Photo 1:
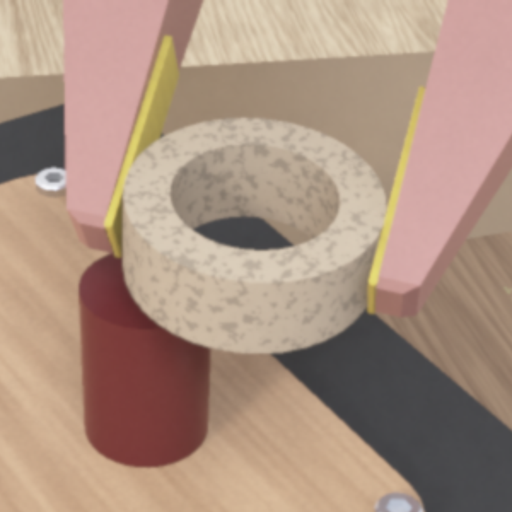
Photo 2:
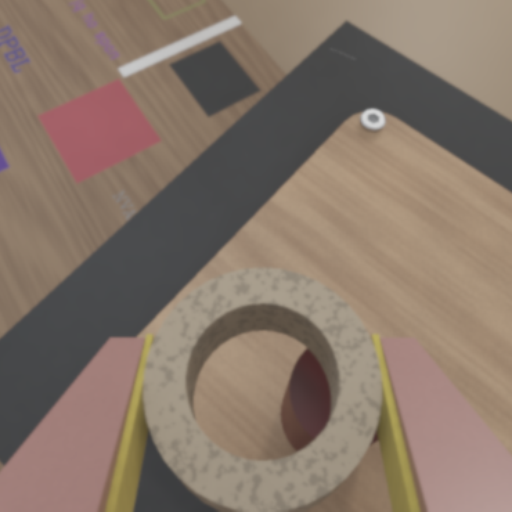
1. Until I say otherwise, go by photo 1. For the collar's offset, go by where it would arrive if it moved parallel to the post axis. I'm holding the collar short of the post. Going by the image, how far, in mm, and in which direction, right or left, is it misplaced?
13.5 mm, right

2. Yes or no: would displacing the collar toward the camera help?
No

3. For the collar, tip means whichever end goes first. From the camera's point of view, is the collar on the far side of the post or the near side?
The near side

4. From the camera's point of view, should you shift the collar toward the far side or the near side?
The far side

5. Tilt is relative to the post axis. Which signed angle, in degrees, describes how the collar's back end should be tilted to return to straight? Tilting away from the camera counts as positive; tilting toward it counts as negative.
+4°

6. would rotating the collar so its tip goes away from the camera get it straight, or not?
no

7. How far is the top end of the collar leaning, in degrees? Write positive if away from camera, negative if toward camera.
-4°
